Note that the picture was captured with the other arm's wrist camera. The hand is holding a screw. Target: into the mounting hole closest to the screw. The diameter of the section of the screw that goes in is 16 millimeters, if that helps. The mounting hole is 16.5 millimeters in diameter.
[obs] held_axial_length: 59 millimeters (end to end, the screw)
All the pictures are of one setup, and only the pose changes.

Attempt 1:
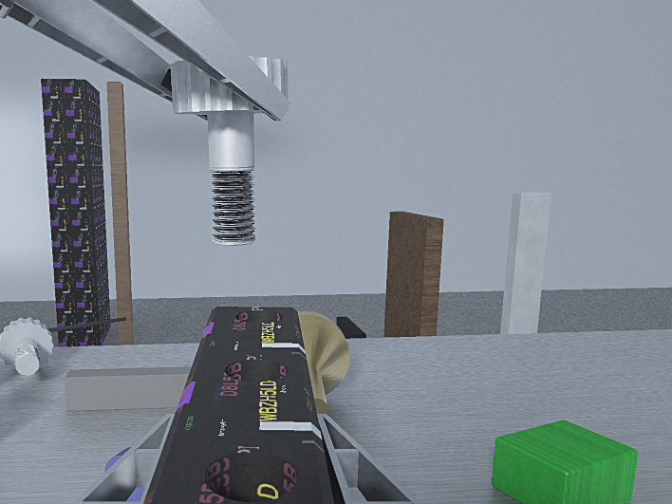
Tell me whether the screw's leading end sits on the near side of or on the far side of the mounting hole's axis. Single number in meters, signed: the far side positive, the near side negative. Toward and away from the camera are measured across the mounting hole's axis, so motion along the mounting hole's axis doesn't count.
0.012
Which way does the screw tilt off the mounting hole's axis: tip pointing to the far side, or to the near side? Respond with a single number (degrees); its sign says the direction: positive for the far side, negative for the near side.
1.6
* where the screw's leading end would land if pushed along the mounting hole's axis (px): (234, 307)
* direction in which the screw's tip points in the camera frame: [0.02, 0.97, 0.26]

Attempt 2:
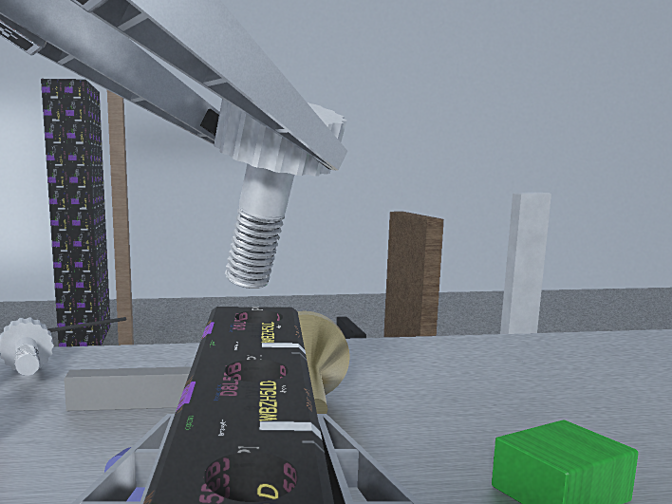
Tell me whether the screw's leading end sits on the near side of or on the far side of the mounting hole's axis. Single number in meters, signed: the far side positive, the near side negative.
0.005
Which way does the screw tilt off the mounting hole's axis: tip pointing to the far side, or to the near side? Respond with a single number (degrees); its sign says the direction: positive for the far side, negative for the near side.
13.8
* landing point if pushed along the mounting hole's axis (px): (246, 312)
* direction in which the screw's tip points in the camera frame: [-0.20, 0.87, 0.45]

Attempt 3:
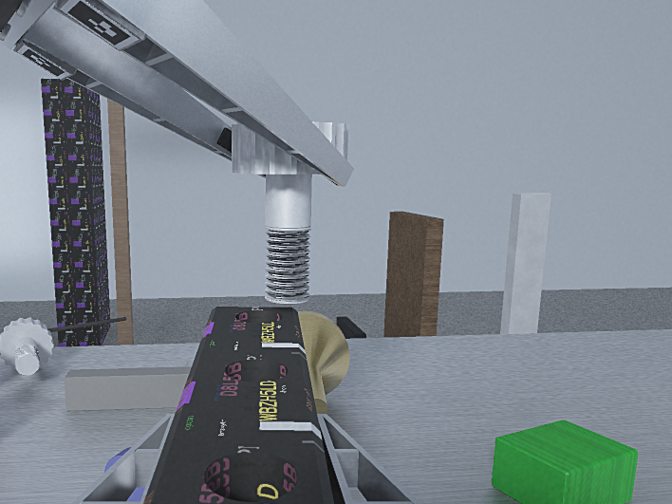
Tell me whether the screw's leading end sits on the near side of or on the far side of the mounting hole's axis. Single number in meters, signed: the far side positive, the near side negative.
0.006
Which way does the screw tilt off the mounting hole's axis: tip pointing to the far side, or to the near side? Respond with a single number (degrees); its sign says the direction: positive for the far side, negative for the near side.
0.0
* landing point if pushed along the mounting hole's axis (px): (286, 312)
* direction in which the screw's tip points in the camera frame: [0.00, 0.97, 0.23]
